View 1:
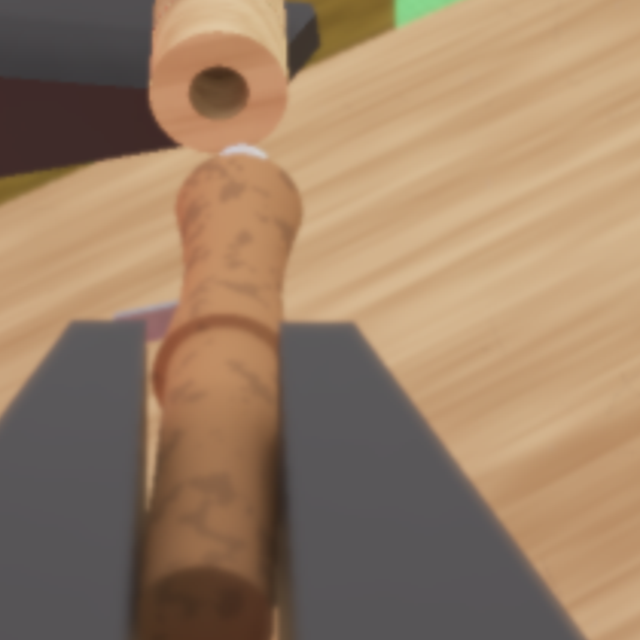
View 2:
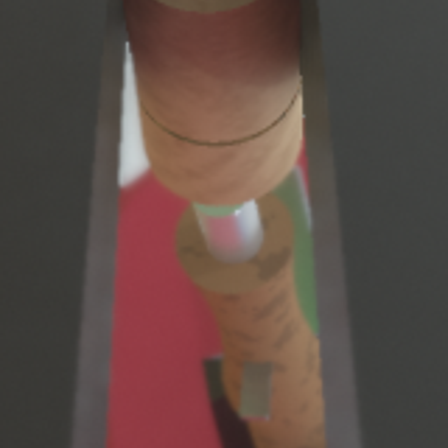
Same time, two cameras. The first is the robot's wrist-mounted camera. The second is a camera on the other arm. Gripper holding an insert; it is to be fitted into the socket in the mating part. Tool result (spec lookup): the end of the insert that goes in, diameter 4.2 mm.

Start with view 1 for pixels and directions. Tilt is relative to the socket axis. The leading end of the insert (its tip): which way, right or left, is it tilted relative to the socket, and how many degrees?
Right, 2.3°
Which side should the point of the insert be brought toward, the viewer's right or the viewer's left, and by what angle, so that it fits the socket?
The viewer's left, 2.3°
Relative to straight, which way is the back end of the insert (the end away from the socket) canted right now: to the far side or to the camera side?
Camera side
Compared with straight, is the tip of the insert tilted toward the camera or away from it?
The tip is tilted 6.1° away from the camera.
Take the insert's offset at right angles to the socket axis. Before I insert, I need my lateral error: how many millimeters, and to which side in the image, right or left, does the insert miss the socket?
1.7 mm, right
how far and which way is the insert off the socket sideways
1.7 mm right
